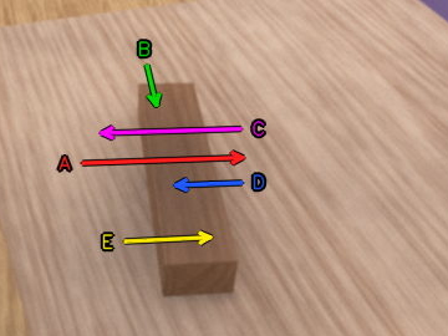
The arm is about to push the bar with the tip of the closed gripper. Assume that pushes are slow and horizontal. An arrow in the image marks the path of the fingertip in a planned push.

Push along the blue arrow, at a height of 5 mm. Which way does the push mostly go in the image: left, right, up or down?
left

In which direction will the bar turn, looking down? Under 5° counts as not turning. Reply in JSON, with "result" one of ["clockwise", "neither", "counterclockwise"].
{"result": "neither"}
